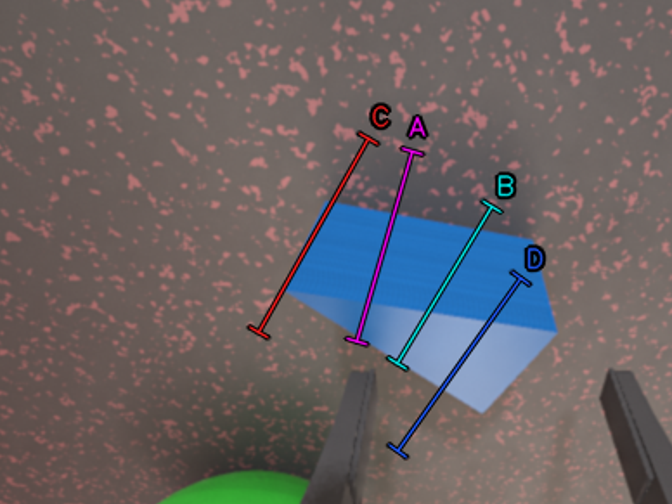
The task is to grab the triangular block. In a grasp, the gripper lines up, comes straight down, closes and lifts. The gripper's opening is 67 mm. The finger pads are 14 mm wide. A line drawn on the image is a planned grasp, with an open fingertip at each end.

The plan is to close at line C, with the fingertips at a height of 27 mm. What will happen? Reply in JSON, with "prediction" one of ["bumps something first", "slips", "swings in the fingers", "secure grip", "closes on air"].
{"prediction": "secure grip"}
